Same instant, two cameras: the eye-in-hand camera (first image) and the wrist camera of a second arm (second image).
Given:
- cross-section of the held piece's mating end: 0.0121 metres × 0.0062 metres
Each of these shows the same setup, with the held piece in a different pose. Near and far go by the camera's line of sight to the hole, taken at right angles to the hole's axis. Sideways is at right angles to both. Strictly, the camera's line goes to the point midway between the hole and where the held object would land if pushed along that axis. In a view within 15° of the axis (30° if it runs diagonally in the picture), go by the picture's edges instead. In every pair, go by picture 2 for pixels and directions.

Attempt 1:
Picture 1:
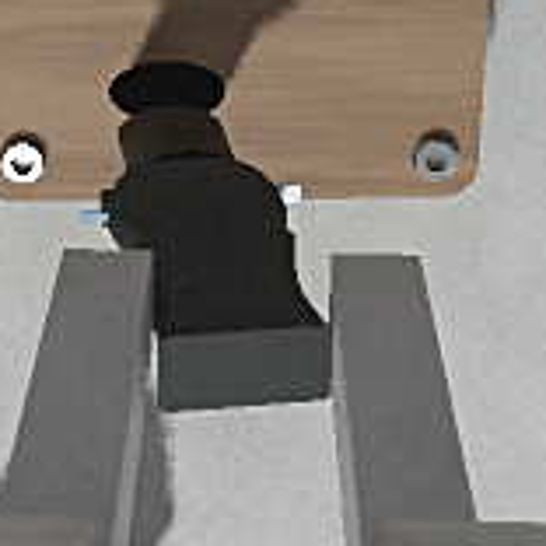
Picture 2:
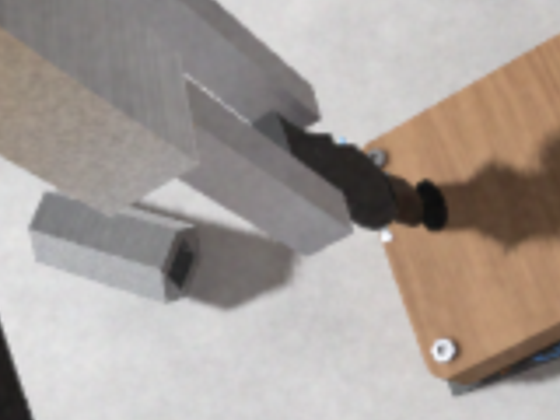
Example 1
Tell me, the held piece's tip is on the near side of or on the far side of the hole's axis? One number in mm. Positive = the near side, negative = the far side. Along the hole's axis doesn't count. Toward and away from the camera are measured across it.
-1
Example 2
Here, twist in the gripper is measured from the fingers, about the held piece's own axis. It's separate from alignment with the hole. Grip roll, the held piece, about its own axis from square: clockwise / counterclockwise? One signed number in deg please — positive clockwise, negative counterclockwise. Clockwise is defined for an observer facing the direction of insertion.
0.5
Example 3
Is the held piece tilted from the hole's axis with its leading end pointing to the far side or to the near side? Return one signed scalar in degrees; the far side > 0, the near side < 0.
3.6

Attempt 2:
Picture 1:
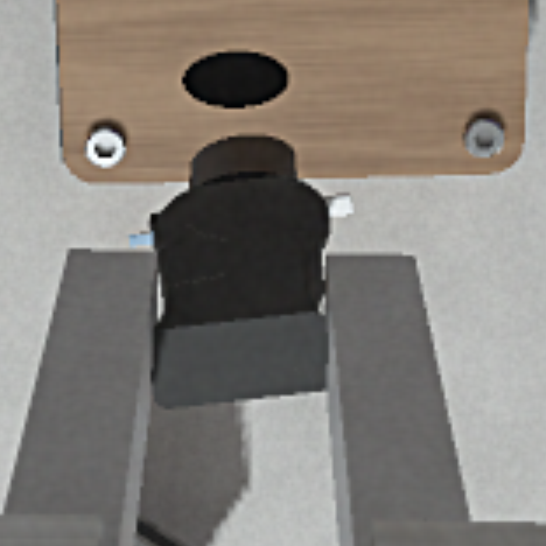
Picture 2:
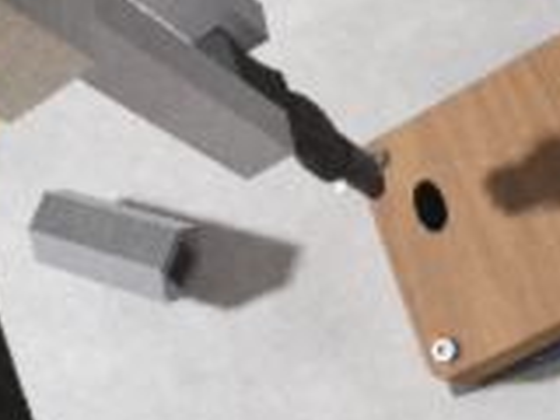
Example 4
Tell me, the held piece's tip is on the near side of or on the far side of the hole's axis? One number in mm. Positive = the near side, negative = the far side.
-1
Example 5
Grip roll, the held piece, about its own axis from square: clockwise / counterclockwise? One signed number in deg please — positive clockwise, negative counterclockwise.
-8.3
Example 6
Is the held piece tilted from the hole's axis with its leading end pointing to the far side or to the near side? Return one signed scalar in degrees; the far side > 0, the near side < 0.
-2.1

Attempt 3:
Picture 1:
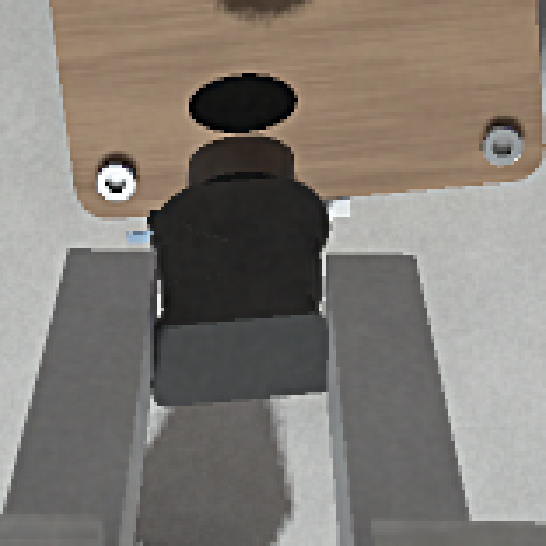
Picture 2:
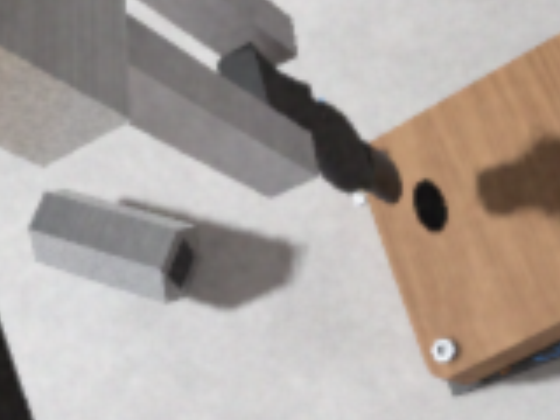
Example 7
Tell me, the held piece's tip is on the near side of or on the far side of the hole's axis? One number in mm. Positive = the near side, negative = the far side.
0
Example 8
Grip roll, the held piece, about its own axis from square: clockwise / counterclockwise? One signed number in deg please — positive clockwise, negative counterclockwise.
-6.8
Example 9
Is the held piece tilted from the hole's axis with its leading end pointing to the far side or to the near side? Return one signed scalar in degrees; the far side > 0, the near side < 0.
0.2

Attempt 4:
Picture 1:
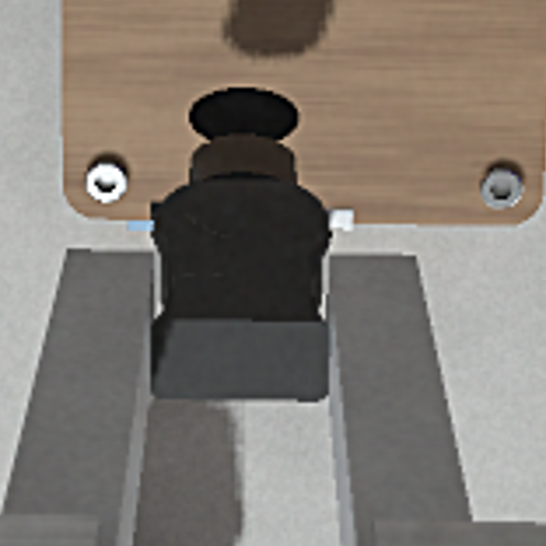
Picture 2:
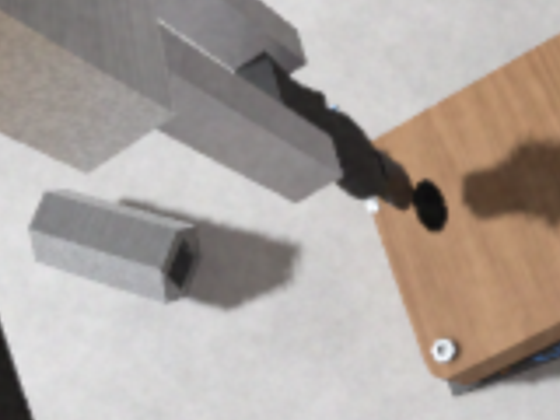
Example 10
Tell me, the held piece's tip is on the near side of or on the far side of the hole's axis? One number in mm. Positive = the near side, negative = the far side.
0
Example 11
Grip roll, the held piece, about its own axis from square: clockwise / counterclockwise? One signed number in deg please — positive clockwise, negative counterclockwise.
0.0
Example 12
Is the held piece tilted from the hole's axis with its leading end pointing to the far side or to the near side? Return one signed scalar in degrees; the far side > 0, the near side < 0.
0.0

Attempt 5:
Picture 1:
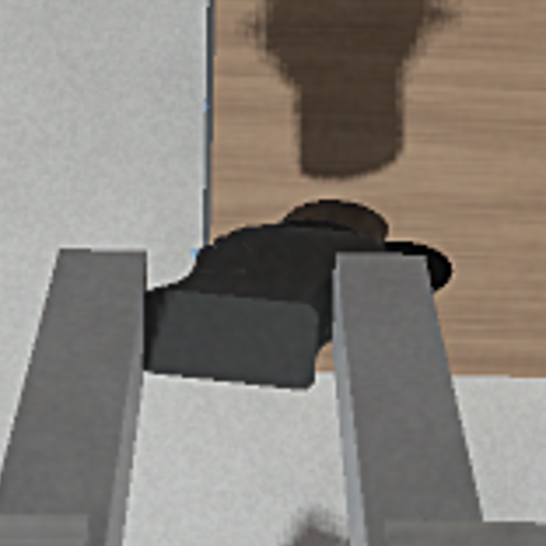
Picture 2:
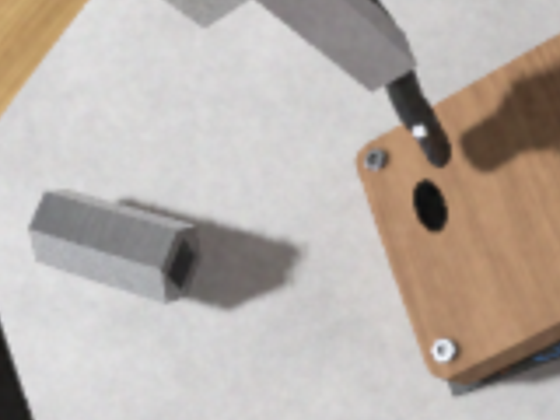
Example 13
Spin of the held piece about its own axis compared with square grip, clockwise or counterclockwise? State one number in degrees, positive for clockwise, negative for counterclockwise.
1.4
